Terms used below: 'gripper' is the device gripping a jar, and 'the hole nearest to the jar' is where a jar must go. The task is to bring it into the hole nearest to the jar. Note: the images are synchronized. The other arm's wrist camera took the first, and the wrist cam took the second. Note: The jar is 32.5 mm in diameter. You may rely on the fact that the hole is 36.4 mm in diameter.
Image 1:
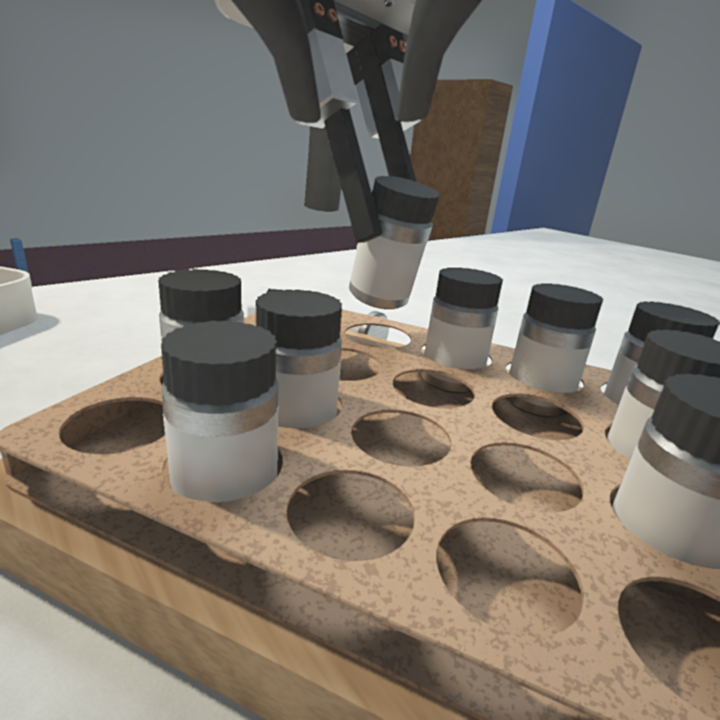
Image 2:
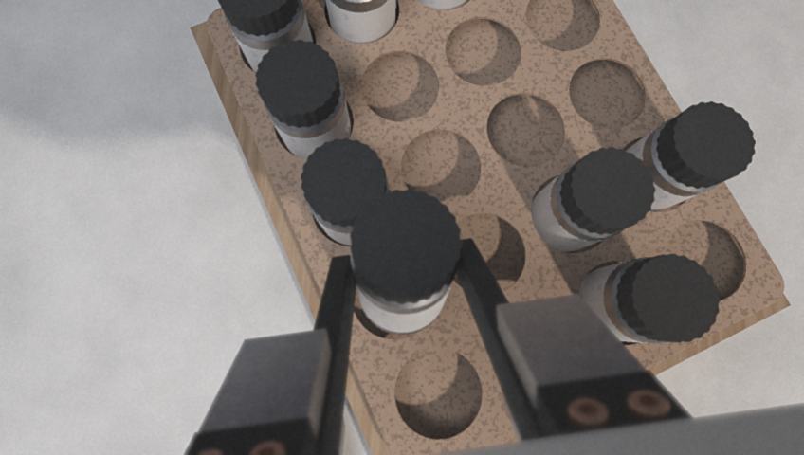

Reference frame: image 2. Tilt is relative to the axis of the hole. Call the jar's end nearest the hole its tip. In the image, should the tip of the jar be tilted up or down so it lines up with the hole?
up

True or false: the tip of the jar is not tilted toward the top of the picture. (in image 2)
True
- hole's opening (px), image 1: (377, 334)
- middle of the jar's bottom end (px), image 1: (377, 296)
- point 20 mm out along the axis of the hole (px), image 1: (381, 299)
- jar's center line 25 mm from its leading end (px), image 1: (389, 251)
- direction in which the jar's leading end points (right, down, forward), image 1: [-0.22, 0.82, 0.53]
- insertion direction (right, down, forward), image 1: [-0.09, 0.91, 0.41]
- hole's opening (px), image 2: (393, 296)
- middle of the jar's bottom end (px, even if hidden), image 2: (402, 293)
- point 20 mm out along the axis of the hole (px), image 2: (394, 293)
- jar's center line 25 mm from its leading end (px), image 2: (403, 273)
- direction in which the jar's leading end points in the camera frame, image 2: [-0.02, 0.39, 0.92]
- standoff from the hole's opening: 22.2 mm
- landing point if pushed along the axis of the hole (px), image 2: (400, 296)
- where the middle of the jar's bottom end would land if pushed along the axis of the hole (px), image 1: (373, 335)
